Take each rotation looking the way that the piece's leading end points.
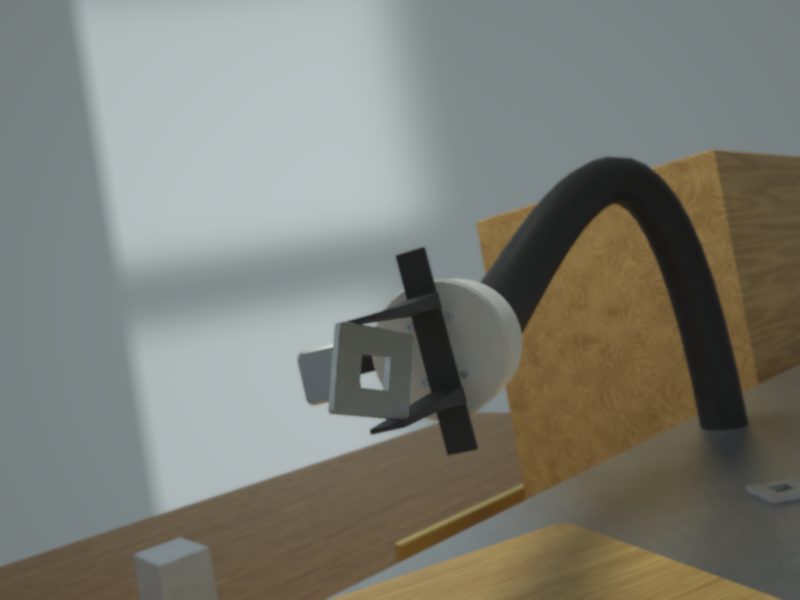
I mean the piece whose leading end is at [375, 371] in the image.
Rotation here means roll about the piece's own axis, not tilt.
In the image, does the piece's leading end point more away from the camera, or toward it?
Toward
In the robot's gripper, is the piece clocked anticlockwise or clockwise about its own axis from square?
Anticlockwise
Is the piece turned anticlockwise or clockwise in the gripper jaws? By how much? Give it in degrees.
Anticlockwise, 19.5°
